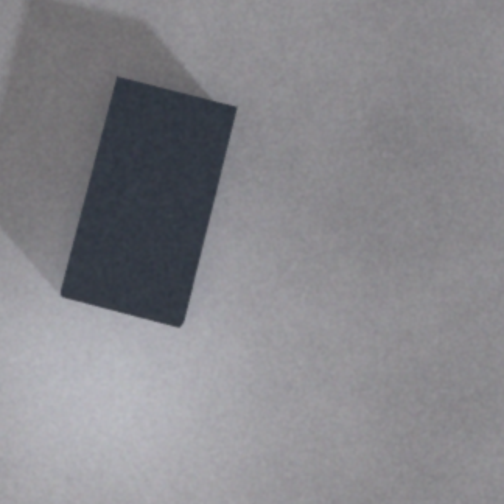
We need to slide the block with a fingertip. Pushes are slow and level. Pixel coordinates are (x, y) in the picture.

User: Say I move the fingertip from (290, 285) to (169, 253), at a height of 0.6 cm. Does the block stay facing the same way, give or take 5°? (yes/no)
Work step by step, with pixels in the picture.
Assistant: In the picture, it goes mostly left.
The center of mass is at (148, 203).
The push's line passes below the center of mass.
Pushing left, below the center of mass, turns it clockwise.
Answer: no
